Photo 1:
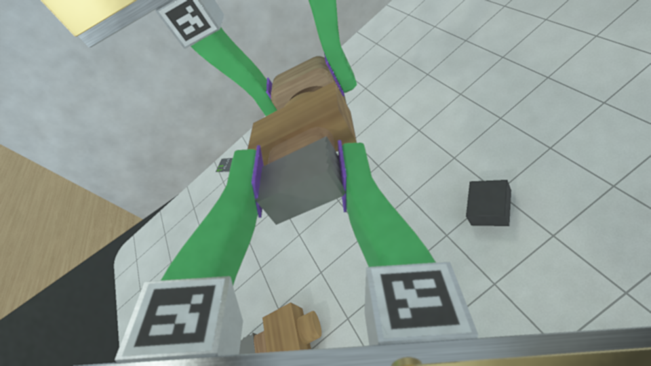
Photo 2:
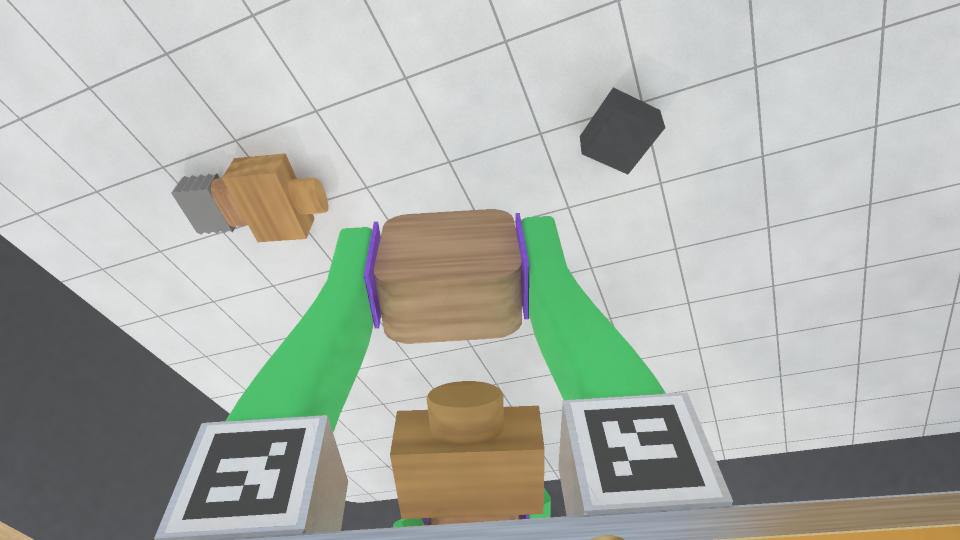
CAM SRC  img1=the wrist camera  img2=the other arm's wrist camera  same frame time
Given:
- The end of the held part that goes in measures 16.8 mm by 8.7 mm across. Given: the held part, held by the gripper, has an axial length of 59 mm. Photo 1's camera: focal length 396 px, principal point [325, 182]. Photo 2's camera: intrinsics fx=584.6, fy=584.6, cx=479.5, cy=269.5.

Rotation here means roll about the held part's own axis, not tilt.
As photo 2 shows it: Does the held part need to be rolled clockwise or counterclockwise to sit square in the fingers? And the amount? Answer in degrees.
25 degrees counterclockwise
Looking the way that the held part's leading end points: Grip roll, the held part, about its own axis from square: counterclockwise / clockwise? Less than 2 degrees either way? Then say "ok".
counterclockwise
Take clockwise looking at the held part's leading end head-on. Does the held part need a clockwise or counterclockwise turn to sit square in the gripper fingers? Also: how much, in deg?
25 degrees counterclockwise
